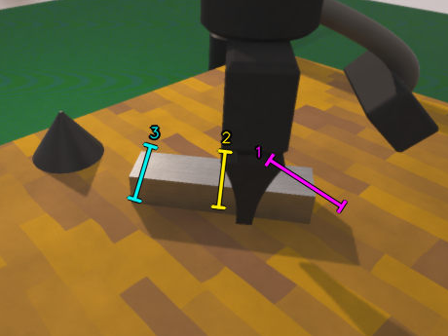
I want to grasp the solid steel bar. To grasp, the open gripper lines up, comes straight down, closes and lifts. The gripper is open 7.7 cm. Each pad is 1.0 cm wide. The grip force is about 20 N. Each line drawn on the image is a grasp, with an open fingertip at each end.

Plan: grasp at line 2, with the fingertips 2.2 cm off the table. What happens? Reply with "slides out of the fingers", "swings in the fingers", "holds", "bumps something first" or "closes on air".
holds
